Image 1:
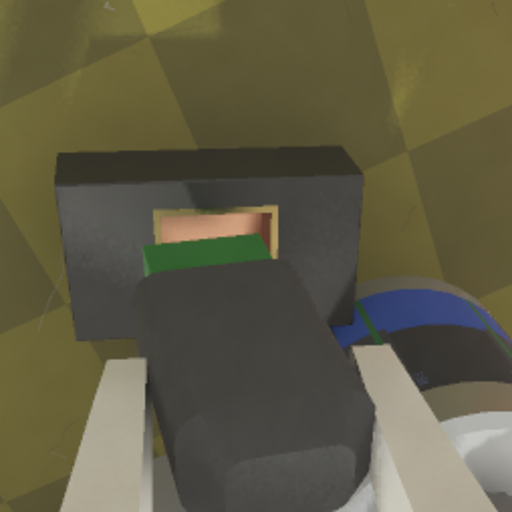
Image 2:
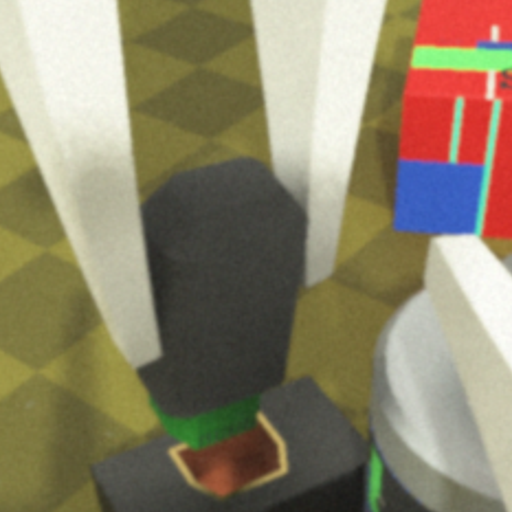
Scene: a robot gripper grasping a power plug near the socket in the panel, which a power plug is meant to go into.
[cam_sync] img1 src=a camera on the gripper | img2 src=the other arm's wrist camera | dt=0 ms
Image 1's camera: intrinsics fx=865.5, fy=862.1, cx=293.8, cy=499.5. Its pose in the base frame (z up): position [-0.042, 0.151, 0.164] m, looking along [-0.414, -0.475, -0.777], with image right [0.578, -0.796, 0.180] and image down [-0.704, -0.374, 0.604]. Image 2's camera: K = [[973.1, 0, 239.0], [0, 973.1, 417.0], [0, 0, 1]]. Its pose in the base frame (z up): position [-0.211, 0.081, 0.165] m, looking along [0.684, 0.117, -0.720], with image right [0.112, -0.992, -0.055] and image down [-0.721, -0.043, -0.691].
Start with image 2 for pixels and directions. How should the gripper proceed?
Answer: Tilt the power plug's back end 7° left and 2° away from the camera, pivoting on its tip. Shift the power plug 0.0041 m right. Then guide it straight in.
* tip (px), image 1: (203, 280)
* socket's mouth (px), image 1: (217, 257)
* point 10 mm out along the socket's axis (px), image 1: (224, 280)
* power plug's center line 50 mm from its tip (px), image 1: (286, 476)
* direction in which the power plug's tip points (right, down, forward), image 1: [-0.28, -0.66, 0.70]
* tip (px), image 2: (208, 413)
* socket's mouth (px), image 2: (234, 457)
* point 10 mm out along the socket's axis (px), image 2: (230, 423)
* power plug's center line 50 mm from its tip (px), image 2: (224, 194)
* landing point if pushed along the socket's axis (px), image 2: (213, 460)
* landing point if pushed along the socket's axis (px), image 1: (195, 249)
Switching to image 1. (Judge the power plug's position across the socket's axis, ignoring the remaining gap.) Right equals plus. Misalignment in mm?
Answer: -3.4 mm
